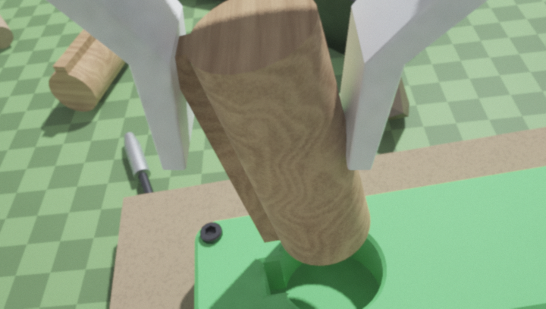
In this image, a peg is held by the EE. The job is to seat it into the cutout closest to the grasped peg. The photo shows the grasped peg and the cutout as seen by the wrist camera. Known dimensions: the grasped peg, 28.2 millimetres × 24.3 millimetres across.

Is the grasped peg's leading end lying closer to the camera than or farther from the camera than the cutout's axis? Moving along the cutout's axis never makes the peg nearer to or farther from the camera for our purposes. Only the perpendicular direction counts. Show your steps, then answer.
Bottom at [323, 222], cutout at [329, 266]
Gap along the axis ≈ 11.2 mm
Pushed straight in, it lands at [325, 246]
Its miss has a component of 20.2 px farther from the camera
Scale that way ≈ 3.27 px/mm
Offset = 20.2 / 3.27 = 6.2 mm
Final answer: Farther
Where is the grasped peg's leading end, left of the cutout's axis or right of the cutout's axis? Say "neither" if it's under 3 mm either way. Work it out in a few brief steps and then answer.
Bottom at [323, 222], cutout at [329, 266]
Gap along the axis ≈ 11.2 mm
Pushed straight in, it lands at [325, 246]
Its miss has a component of 2.4 px left
Scale that way ≈ 3.71 px/mm
Offset = 2.4 / 3.71 = 0.6 mm
Final answer: neither
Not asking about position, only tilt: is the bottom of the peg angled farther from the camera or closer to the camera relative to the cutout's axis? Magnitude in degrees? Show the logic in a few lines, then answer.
If it were straight, the peg would be seen about 35° from end-on
It's seen about 35° from end-on
Its back end leans 35 - 35 = 0°
Final answer: 0°
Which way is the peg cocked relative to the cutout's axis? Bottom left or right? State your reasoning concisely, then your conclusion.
Bottom at [323, 222]
50 mm back along its center line: [270, 81]
If it were straight, that would be at [309, 72]
The difference has a component of 39.8 px left
At about 5.2 px/mm, that's 39.8 / 5.2 = 7.7 mm
Its back end leans asin(7.7 / 50) = 9° that way, so its bottom points right
Final answer: Right
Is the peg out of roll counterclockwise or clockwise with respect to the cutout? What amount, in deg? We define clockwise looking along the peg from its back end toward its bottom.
Clockwise, 6°
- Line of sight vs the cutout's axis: 30°
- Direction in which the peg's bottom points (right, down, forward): [0.28, 0.67, 0.68]
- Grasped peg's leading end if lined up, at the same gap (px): [327, 243]
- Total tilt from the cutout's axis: 9°
